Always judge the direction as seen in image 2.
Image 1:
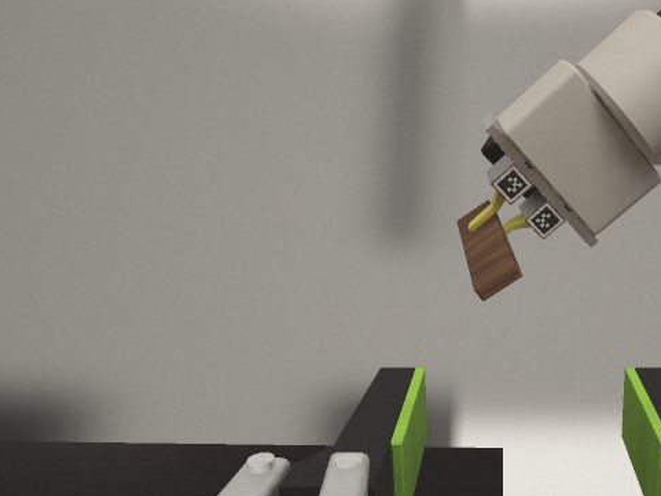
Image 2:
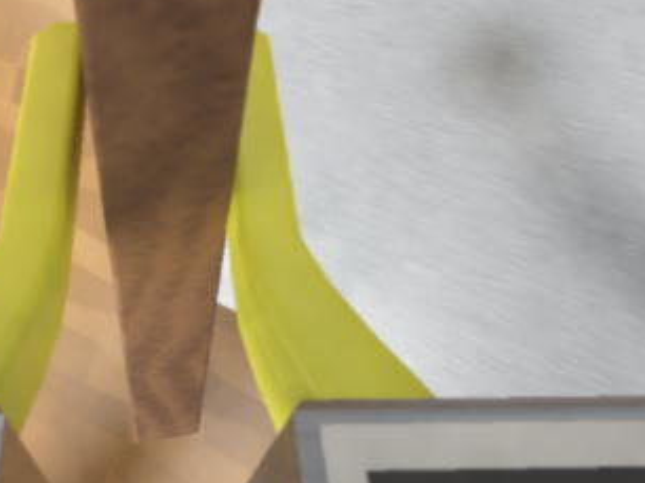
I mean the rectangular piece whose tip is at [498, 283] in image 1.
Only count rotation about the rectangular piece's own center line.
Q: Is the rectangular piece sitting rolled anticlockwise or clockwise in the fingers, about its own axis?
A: Anticlockwise
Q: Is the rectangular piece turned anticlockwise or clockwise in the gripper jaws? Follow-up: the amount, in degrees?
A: 8 deg anticlockwise
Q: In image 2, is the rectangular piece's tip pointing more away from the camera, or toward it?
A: Away
